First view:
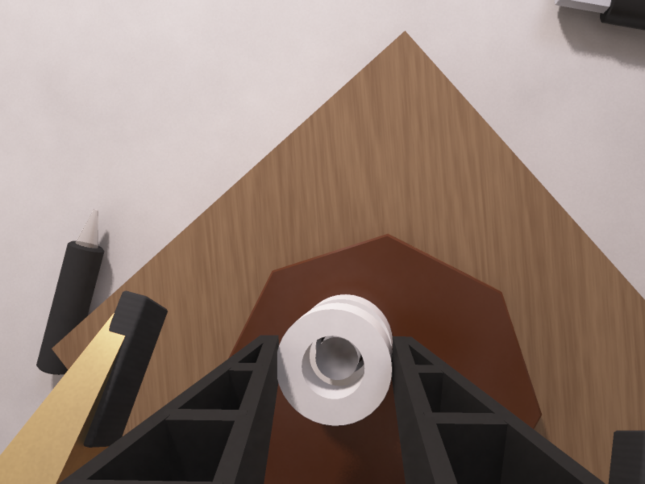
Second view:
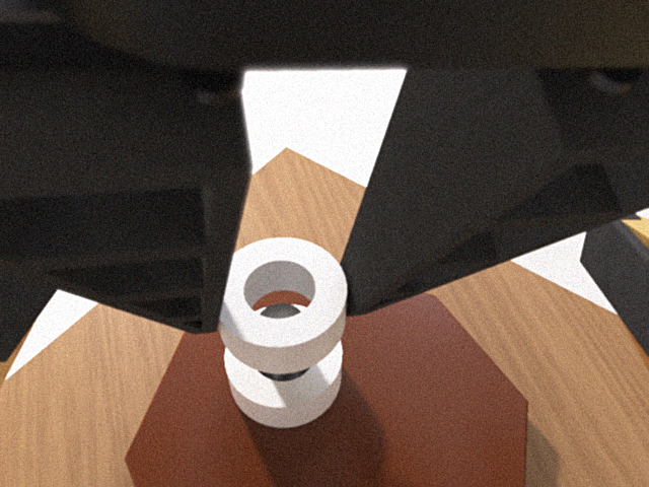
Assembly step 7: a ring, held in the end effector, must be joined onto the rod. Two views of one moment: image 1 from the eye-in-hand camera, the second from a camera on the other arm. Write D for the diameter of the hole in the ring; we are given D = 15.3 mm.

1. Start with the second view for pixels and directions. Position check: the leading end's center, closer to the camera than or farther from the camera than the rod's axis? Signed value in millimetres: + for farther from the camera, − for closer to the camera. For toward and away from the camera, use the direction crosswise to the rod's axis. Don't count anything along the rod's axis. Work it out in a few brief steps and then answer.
The second view: leading end at (282, 317), rod at (280, 323)
The first view: leading end at (338, 356), rod at (336, 358)
Let g be the gap along the axis, d the offset away from the second view's camera, and s the offset to the right in the second view
s ≈ 0.5 mm
In the second view it looks 1.3 mm out along the axis: 0.55 g + 0.84 d = 1.3
In the first view it looks -0.6 mm out along the axis: 0.26 g - 0.9 d - 0.36 s = -0.6
Solving: g = 1.1 mm, d = 0.8 mm
Answer: 0.8
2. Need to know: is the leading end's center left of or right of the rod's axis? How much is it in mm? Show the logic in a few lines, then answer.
Leading end at (282, 317), rod at (280, 323)
Gap along the axis ≈ 1.1 mm
Pushed straight on, it lands at (282, 320)
Its miss has a component of 2.3 px right
Scale that way ≈ 4.47 px/mm
Offset = 2.3 / 4.47 = 0.5 mm
Answer: 0.5 mm right
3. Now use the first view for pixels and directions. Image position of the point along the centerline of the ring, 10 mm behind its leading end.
(333, 366)
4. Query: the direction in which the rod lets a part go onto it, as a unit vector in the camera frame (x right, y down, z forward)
[0.15, -0.02, 0.99]
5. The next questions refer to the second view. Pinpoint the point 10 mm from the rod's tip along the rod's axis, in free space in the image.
(278, 297)
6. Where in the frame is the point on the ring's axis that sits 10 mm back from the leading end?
(280, 291)
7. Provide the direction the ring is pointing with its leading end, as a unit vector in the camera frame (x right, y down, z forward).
[-0.01, 0.65, 0.76]
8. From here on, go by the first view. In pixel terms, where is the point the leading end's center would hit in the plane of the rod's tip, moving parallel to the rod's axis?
(338, 355)
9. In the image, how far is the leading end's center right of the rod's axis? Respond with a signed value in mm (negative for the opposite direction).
0.6
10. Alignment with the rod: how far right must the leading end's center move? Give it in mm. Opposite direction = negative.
-0.6
